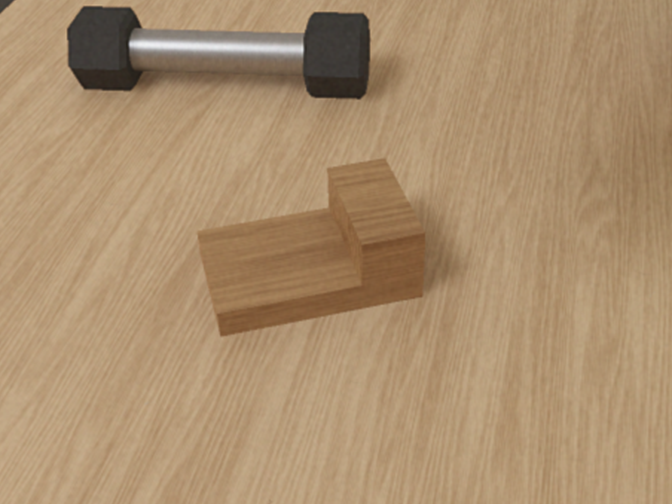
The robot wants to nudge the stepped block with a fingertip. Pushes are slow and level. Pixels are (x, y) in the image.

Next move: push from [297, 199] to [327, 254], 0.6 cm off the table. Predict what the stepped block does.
It slides along with almost no turn.

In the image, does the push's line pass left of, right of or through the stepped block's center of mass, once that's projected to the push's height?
Through it

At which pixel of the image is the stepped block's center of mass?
[329, 248]
